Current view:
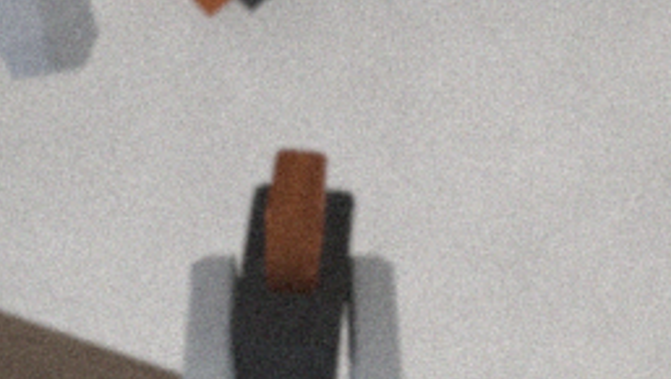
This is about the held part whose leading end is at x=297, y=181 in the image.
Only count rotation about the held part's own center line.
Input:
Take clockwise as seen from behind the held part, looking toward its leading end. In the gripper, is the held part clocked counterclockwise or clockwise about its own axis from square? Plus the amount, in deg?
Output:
6.3 degrees counterclockwise
